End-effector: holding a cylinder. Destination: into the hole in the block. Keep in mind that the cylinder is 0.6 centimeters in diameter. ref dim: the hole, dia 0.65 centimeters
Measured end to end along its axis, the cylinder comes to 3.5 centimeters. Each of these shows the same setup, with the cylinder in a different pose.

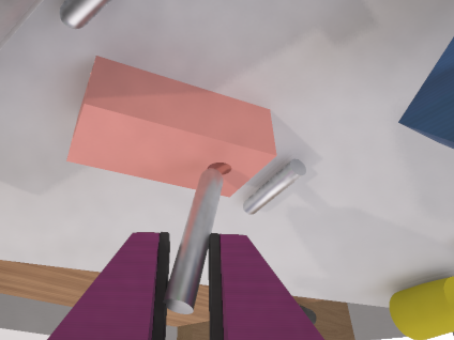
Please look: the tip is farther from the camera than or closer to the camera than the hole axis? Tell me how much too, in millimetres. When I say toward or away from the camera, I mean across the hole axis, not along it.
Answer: 3.3 mm closer
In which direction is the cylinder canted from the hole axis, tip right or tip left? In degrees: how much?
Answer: 12° right
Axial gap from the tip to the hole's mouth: 2.8 mm

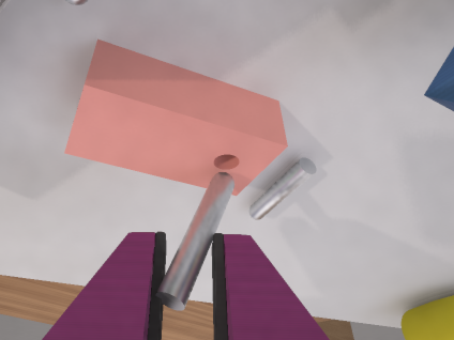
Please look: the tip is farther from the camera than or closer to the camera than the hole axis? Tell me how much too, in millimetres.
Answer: 3.4 mm farther
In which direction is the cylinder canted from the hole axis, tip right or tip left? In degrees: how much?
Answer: 20° right
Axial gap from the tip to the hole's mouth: 1.8 mm

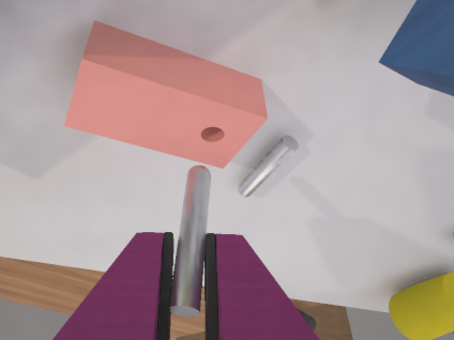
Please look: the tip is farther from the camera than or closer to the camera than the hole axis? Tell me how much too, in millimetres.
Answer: 0.6 mm closer
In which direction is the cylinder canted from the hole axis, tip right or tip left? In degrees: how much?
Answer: 5° right
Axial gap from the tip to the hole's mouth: 11.3 mm

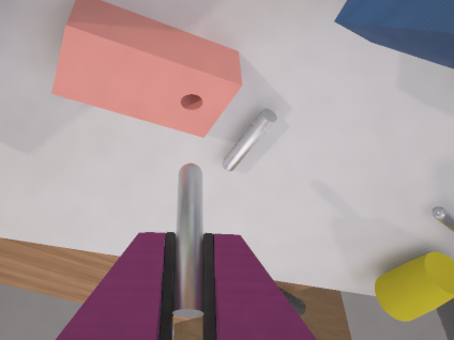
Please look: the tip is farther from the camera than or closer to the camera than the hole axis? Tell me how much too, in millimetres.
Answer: 0.0 mm
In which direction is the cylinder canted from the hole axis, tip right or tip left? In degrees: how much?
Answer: 0°
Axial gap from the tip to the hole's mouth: 22.3 mm

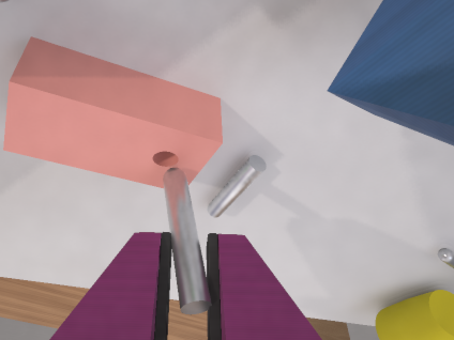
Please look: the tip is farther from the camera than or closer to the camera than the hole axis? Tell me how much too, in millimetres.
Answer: 2.9 mm farther
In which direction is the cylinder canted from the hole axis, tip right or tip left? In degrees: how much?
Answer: 9° left
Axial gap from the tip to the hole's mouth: 1.3 mm

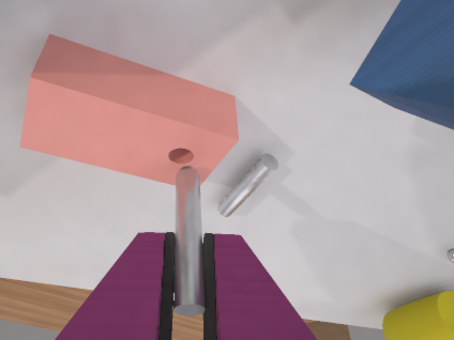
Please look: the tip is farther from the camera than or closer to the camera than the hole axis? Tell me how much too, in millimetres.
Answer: 2.6 mm farther
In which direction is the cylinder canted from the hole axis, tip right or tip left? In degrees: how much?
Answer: 2° left
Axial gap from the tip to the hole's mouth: 2.0 mm

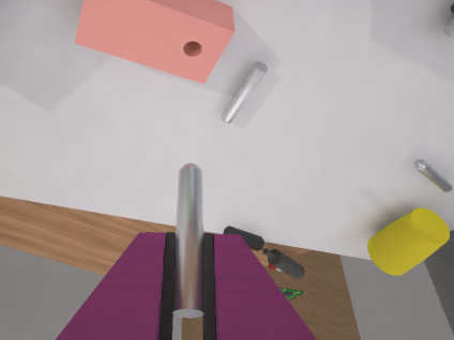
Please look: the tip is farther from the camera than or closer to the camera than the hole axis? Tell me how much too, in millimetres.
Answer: 2.1 mm closer
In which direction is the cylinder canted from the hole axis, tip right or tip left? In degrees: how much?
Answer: 0°
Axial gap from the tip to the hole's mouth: 50.0 mm

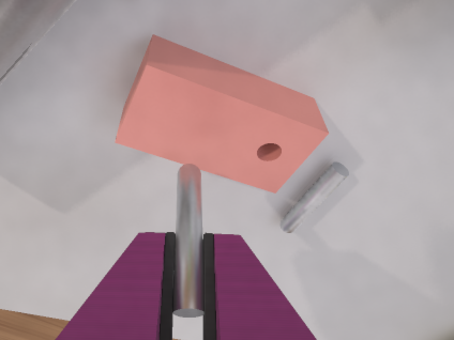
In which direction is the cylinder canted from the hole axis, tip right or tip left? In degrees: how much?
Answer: 1° right
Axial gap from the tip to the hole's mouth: 5.3 mm
